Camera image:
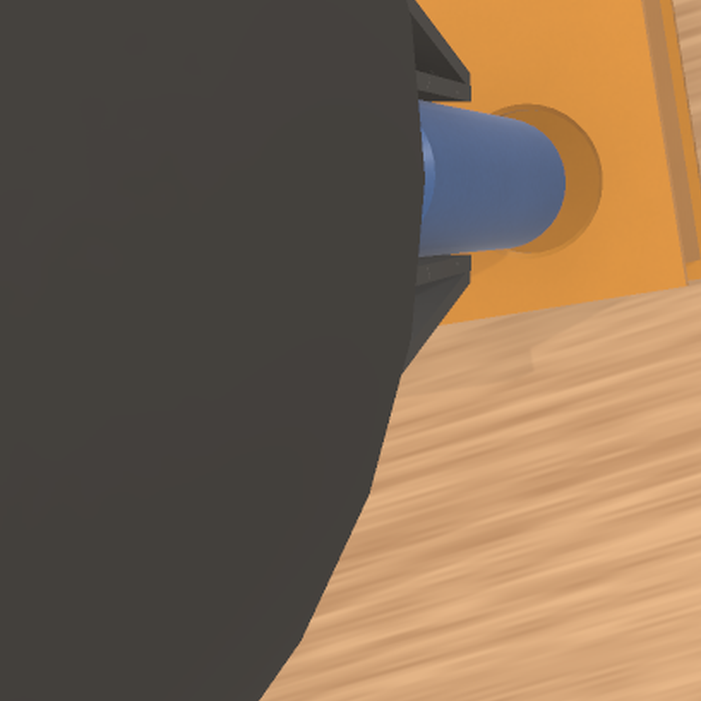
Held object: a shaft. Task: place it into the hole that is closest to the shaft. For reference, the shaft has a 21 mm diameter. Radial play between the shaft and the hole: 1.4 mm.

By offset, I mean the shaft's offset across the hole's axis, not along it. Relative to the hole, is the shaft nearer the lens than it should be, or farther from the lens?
Farther
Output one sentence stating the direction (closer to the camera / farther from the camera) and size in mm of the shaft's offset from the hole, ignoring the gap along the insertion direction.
The shaft is 2.1 mm farther from the camera.
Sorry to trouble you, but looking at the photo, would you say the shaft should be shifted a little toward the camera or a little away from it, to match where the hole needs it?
toward
